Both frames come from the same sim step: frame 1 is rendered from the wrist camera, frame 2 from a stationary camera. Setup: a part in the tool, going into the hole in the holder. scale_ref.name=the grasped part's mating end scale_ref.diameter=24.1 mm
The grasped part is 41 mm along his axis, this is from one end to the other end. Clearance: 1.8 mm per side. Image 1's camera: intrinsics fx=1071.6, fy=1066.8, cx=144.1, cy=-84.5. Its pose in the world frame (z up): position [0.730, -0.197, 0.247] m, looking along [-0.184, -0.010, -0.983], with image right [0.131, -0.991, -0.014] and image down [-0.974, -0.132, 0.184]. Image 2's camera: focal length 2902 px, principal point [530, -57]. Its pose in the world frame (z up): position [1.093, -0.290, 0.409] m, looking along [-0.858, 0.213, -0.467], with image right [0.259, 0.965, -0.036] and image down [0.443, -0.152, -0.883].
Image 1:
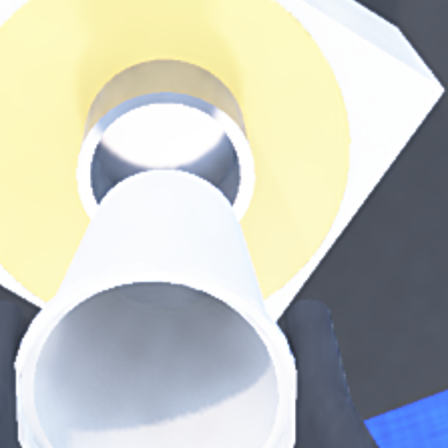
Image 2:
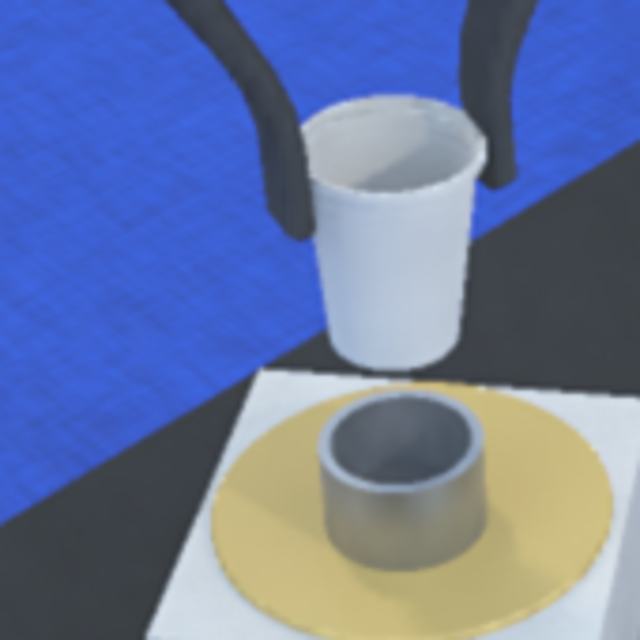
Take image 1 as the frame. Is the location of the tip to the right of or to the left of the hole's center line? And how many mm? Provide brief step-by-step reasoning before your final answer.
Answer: Tip at [165, 240], hole at [165, 175]
Gap along the axis ≈ 25.3 mm
Pushed straight in, it lands at [164, 173]
Its miss has a component of 0.6 px to the left
Scale that way ≈ 5.51 px/mm
Offset = 0.6 / 5.51 = 0.1 mm
Answer: 0.1 mm left

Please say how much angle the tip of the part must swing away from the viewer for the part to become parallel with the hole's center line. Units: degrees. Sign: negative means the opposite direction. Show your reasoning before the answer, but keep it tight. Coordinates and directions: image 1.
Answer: If it were straight, the part would be seen about 28° from end-on
It's seen about 28° from end-on
Its tail end leans 28 - 28 = 0°
Answer: 0

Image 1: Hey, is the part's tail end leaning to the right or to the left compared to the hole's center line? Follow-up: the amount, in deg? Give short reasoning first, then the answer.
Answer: Tip at [165, 240]
30 mm back along its center line: [158, 350]
If it were straight, that would be at [166, 350]
The difference has a component of 8.6 px to the left
At about 7.64 px/mm, that's 8.6 / 7.64 = 1.1 mm
Its tail end leans asin(1.1 / 30) = 2° that way, so its tip points to the right
Answer: 2° left

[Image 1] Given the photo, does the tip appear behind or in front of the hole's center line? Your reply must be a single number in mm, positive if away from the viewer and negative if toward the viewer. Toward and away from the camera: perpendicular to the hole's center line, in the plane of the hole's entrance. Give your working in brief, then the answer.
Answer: Image 1: tip at [165, 240], hole at [165, 175]
Image 2: tip at [394, 332], hole at [400, 439]
Let g be the gap along the axis, d the offset away from image 1's camera, and s the offset to the right in image 1
s ≈ -0.1 mm
In image 1 it looks 10.0 mm out along the axis: 0.41 g + 0.91 d = 10.0
In image 2 it looks 19.9 mm out along the axis: 0.8 g + 0.57 d - 0.19 s = 19.9
Solving: g = 25.1 mm, d = -0.3 mm
Answer: -0.3
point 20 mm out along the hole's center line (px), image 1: [166, 227]
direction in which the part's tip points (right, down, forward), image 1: [0.05, -0.18, 0.98]
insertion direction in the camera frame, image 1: [0.01, -0.18, 0.98]
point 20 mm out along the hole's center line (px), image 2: [394, 354]
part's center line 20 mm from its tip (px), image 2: [392, 242]
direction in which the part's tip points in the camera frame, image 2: [0.00, 0.89, 0.45]
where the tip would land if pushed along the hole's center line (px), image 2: [402, 441]
